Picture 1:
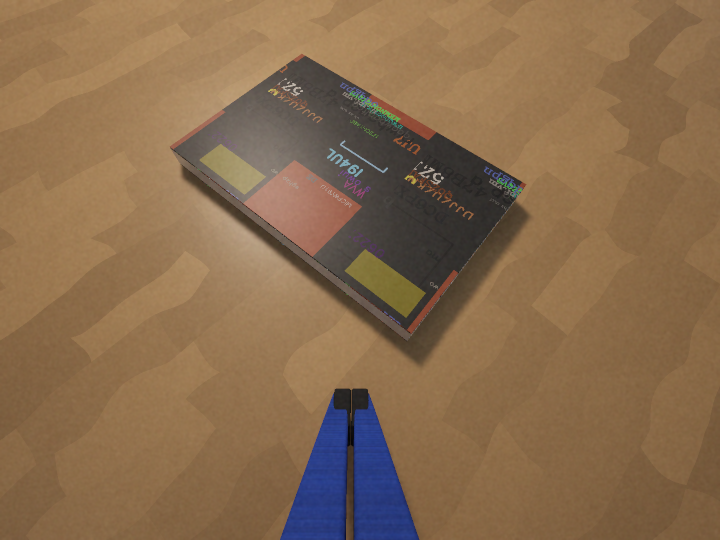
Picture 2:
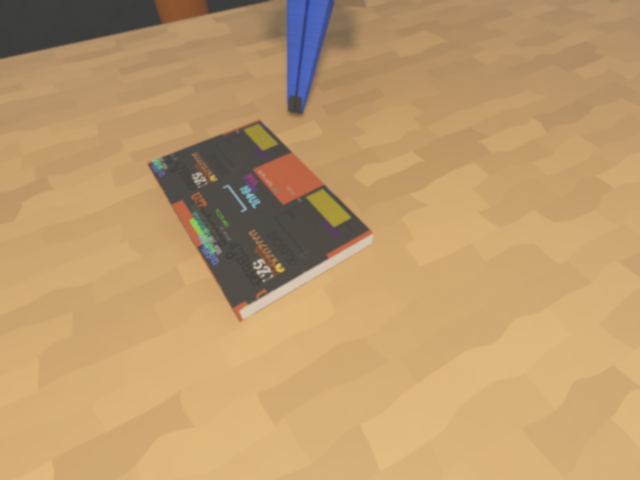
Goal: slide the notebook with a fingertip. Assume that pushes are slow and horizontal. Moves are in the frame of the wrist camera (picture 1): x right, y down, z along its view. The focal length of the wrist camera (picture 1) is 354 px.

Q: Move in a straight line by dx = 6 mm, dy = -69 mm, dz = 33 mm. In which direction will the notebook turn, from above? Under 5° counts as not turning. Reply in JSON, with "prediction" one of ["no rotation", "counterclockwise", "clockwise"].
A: {"prediction": "counterclockwise"}
